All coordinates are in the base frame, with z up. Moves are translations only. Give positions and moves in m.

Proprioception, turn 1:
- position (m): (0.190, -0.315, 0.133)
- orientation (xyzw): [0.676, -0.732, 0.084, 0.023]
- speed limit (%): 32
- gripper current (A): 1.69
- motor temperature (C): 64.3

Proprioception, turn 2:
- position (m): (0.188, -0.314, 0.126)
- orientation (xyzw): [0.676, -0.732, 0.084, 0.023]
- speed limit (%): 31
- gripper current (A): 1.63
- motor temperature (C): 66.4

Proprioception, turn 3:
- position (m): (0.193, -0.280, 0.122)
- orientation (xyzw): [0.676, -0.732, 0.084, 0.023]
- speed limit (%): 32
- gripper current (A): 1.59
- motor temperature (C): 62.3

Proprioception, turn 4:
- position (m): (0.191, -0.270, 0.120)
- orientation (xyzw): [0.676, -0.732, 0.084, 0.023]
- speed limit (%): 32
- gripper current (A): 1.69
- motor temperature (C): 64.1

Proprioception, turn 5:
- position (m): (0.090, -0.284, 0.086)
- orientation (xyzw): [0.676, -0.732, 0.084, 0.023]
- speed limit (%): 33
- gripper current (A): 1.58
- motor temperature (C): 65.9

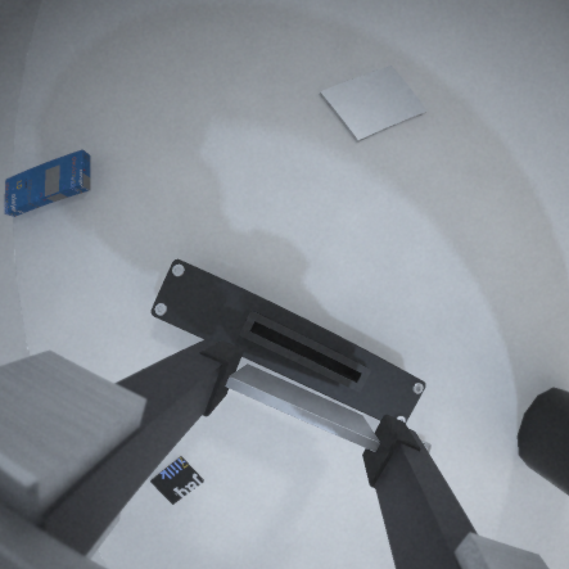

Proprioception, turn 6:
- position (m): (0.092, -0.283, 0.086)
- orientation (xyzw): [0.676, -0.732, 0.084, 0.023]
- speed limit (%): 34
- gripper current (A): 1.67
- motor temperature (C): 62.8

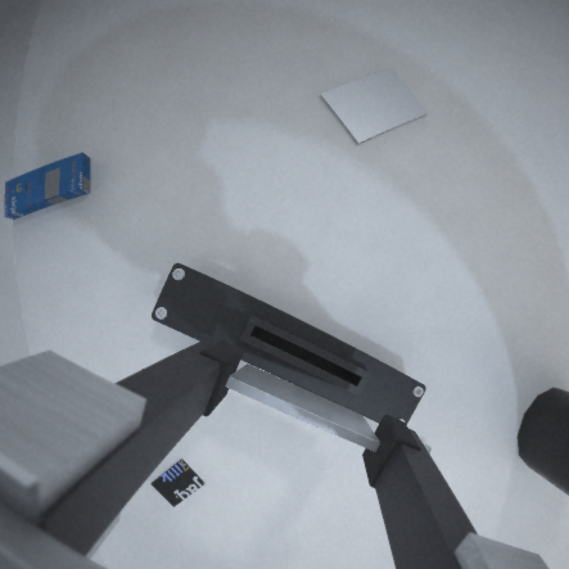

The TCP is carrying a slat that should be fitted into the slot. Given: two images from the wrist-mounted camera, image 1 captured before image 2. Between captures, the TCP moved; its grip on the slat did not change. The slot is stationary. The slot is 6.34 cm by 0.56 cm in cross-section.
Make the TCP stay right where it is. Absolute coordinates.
(0.092, -0.283, 0.086)
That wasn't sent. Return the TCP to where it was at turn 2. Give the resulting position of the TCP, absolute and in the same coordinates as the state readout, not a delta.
(0.188, -0.314, 0.126)
